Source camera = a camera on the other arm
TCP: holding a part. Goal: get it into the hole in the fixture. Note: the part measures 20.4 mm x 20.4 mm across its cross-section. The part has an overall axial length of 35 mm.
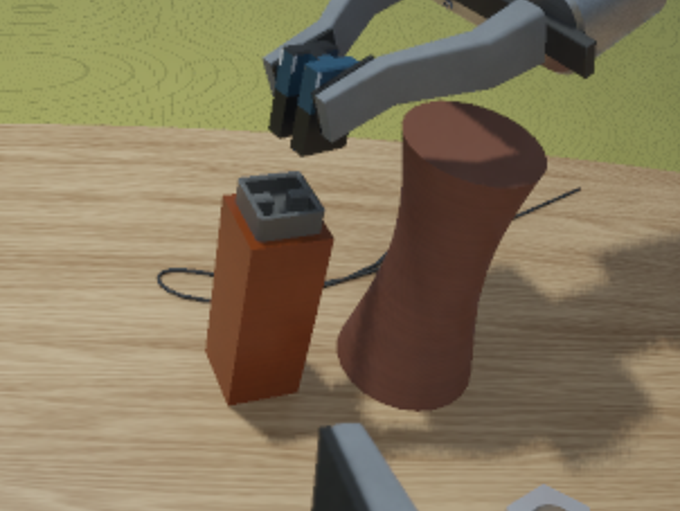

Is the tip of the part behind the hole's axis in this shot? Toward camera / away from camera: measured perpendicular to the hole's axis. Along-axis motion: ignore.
Yes

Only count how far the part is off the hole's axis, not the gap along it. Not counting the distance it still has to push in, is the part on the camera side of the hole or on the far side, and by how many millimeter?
On the far side, 3.5 mm.

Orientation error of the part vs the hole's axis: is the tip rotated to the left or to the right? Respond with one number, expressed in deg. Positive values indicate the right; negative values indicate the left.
-2

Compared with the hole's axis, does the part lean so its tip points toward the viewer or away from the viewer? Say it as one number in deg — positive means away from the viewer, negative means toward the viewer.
-3
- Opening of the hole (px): (281, 193)
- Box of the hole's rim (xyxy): [245, 174, 318, 213]
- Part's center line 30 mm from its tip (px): (320, 66)
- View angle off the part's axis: 61 degrees
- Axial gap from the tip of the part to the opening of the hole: 23.3 mm
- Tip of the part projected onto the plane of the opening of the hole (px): (297, 191)
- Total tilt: 4 degrees
